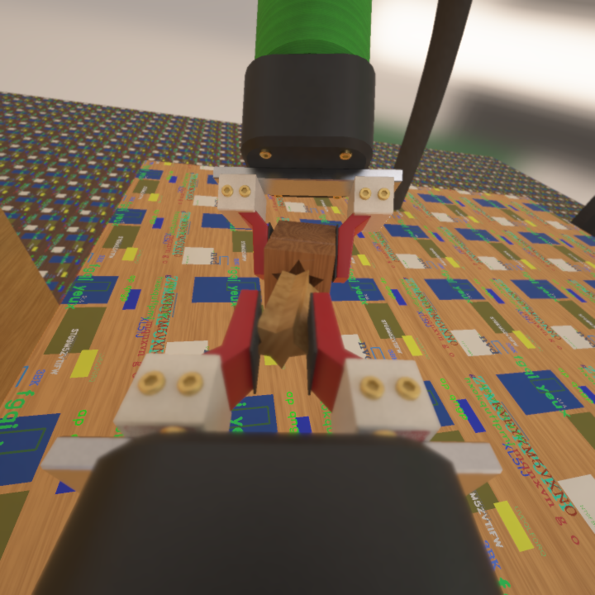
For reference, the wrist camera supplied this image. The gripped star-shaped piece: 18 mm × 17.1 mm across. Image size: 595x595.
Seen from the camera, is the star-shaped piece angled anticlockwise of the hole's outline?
No
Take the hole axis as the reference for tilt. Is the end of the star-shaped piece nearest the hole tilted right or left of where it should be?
right
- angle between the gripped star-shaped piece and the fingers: 14°
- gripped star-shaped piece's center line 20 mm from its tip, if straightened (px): (291, 314)
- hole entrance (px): (297, 284)
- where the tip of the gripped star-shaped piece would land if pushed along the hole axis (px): (297, 284)
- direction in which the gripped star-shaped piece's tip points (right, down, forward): [0.15, -0.51, 0.85]
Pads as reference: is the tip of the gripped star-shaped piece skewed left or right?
right
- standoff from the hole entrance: 1.6 mm
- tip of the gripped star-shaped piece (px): (297, 286)
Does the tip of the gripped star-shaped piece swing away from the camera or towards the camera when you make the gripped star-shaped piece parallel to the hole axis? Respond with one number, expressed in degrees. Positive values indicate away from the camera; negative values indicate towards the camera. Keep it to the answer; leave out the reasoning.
-3
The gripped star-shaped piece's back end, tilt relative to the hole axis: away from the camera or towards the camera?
towards
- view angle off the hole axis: 32°
